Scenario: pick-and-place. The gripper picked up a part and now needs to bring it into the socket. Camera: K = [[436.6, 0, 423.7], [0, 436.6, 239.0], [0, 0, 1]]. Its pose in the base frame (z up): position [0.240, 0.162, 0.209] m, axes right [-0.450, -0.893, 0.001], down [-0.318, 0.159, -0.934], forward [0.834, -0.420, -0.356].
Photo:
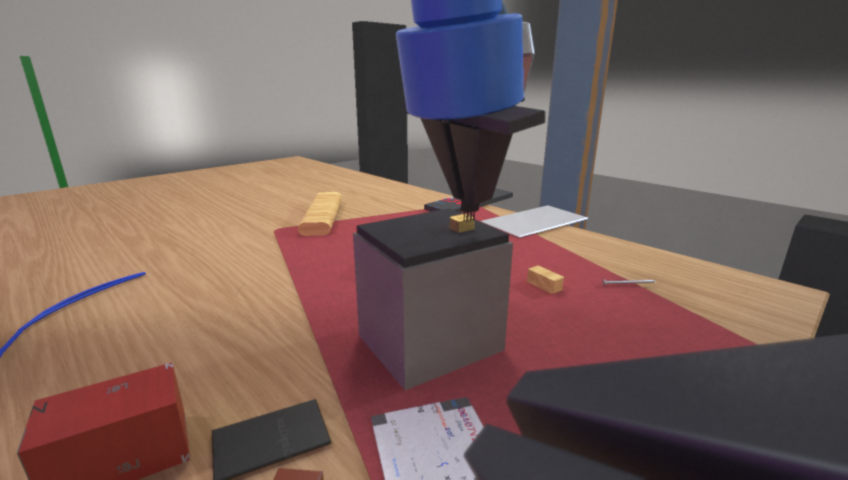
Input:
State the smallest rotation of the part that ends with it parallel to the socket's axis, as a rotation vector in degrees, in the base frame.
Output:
[0, 3, 0]

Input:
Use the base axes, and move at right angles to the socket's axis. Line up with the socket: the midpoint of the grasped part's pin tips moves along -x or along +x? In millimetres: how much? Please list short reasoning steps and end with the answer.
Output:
Move right ≈ -4.0 mm, along [-0.54, -0.84, 0.00]
Move farther from the camera ≈ 9.0 mm, along [0.84, -0.54, 0.00]
x: -4.0 × -0.54 + 9.0 × 0.84 = 9.7 mm
=> +x, 9.7 mm

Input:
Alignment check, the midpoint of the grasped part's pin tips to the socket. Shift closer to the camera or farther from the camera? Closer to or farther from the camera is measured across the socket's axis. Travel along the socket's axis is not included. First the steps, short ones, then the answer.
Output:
Tip at (468, 220), socket at (462, 217)
Gap along the axis ≈ 1.2 mm
Pushed straight in, it lands at (468, 222)
Its miss has a component of 4.7 px closer to the camera
Scale that way ≈ 0.53 px/mm
Offset = 4.7 / 0.53 = 8.9 mm
=> Farther

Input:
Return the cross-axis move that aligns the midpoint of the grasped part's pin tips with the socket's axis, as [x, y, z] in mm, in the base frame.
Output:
[9.7, -1.5, 0.0]

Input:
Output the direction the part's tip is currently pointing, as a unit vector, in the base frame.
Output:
[0.04, 0.01, -1.00]

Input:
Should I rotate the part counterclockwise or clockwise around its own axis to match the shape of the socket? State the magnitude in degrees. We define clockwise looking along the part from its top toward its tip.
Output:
Hard to tell from this view: probably between 37° clockwise and 10° counterclockwise. A closer look or another angle would help.

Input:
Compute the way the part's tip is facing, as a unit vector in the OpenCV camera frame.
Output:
[-0.03, 0.92, 0.39]

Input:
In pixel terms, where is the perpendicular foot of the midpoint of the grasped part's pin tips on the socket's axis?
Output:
(462, 215)
